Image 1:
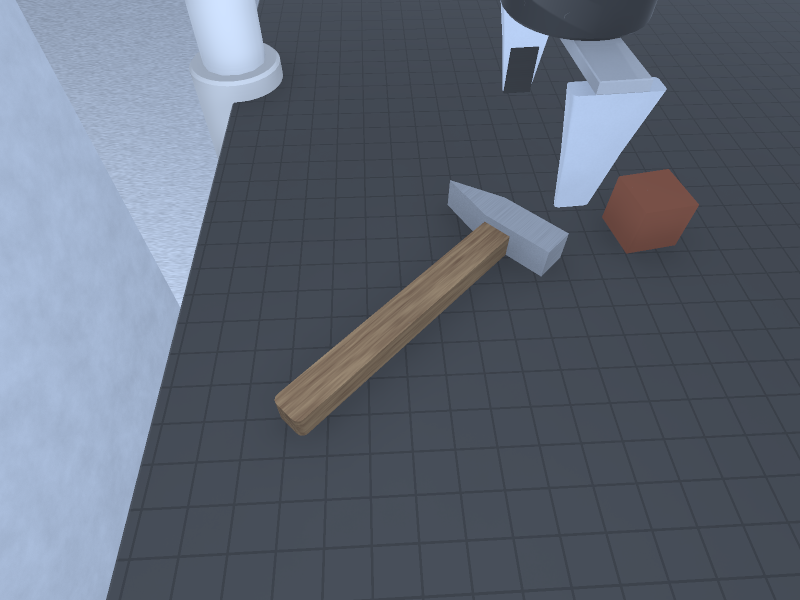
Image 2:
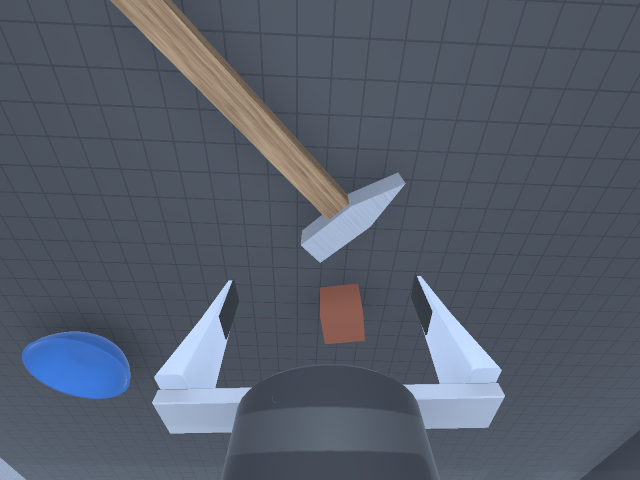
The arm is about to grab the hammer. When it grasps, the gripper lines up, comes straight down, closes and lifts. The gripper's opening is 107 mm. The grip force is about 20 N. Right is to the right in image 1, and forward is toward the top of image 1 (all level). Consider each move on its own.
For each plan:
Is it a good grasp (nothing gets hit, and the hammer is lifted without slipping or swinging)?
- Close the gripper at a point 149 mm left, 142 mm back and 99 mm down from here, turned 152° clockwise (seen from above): No
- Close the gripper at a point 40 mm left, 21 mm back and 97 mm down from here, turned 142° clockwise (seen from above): Yes
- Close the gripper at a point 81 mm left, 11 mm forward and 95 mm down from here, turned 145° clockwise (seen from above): No
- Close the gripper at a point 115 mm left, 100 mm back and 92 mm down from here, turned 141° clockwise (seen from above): No
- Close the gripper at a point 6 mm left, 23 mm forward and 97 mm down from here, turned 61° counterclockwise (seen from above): Yes
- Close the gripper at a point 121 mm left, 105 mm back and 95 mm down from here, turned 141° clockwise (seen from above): No
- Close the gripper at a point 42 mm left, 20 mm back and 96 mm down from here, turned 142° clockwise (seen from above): Yes
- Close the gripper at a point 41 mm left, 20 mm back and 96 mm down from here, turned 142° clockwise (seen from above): Yes
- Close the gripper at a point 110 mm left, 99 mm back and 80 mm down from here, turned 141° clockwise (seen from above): No
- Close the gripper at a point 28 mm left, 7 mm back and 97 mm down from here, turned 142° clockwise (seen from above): Yes
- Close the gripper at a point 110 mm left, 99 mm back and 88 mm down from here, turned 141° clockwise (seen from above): No
